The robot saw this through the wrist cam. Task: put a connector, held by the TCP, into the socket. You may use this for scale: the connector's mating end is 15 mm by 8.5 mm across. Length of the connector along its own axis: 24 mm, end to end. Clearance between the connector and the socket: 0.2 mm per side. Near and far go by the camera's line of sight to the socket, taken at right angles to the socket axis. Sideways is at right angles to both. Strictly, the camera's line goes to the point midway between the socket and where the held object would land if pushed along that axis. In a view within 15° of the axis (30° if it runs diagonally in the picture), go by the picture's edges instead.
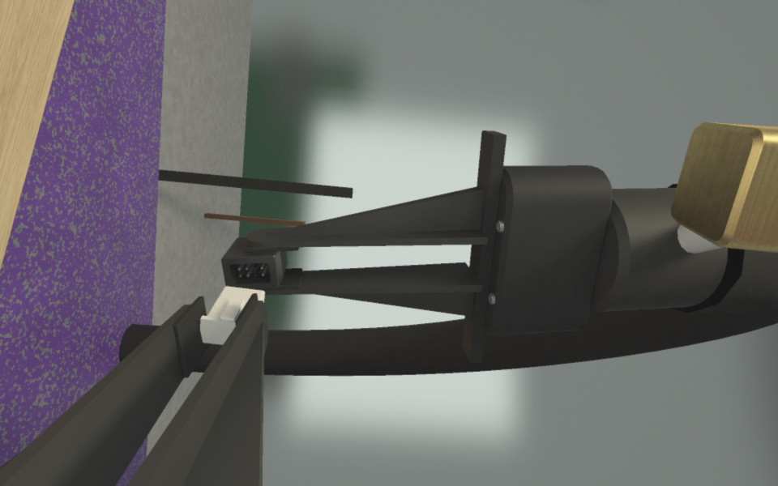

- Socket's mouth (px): (250, 273)
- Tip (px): (244, 298)
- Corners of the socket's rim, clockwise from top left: (229, 264), (268, 262), (271, 282), (232, 284)
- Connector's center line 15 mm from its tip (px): (233, 318)
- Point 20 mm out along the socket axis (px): (237, 297)
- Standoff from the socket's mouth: 11.7 mm
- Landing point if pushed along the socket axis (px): (251, 284)
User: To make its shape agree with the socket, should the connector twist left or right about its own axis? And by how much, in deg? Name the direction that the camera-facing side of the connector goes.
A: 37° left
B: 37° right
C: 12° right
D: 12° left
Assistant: D
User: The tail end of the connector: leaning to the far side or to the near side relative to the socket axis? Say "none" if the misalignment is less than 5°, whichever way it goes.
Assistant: none
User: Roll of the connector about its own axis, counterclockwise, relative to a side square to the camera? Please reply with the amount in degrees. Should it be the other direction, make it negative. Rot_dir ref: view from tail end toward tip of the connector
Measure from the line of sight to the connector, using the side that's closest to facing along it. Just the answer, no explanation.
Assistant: 20
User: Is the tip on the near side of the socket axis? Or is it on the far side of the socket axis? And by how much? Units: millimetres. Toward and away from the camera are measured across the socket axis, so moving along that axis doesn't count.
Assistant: Far side, 4.1 mm
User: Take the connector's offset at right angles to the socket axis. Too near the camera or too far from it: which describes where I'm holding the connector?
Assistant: Too far from it.
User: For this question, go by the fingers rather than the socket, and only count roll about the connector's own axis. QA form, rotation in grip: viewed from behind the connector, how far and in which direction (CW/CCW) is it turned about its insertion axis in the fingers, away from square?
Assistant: 12° CW
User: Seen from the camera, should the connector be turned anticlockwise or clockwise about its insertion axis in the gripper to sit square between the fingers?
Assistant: Anticlockwise
